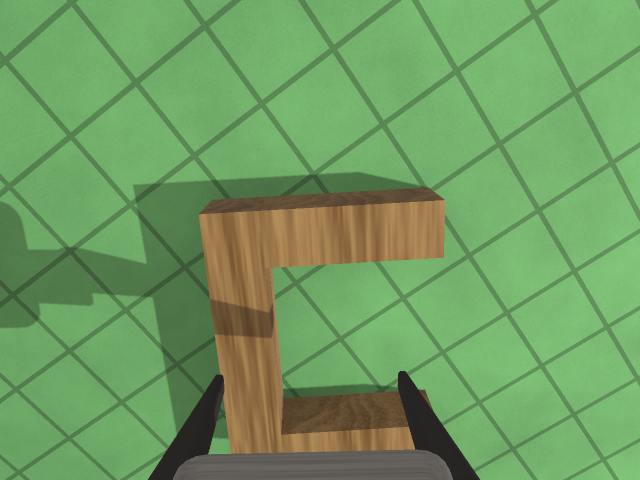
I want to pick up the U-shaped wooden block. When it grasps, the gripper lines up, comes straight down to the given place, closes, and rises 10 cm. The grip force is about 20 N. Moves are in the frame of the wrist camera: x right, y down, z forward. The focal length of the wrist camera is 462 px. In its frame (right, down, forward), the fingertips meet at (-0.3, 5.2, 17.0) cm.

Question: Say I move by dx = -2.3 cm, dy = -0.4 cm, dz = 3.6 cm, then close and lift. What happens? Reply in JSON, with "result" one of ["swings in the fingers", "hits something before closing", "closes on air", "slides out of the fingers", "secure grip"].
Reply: {"result": "secure grip"}

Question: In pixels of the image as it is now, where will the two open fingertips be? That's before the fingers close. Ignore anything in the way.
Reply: (187, 350) and (331, 347)

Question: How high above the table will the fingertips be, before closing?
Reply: 1.8 cm
